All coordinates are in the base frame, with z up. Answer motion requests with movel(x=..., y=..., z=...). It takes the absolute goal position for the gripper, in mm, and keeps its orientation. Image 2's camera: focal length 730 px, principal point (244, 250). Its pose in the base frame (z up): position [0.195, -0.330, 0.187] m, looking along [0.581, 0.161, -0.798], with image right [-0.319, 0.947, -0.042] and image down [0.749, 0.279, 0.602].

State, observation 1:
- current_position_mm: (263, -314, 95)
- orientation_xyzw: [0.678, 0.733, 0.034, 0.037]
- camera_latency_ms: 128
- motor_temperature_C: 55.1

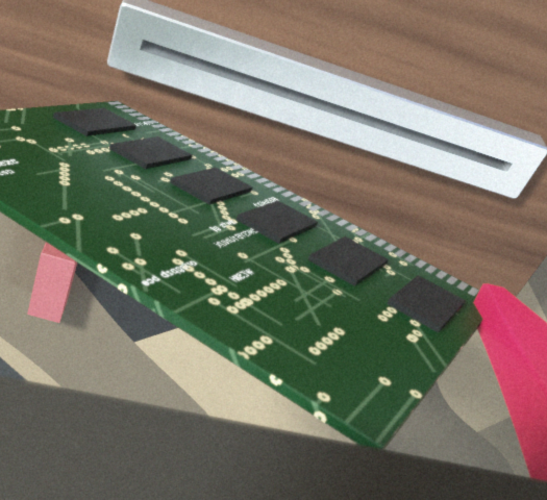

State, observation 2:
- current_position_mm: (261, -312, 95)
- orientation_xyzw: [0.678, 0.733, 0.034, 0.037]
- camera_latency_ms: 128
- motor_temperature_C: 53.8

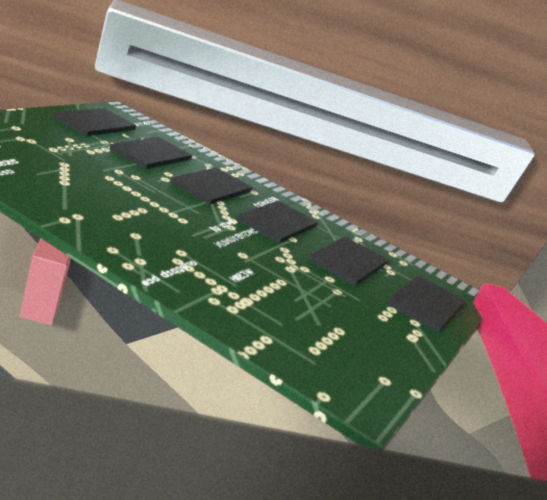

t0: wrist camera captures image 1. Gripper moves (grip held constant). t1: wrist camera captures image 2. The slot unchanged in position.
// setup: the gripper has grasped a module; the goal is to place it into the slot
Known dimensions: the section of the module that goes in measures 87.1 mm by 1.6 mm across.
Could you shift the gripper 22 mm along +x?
movel(x=283, y=-312, z=95)
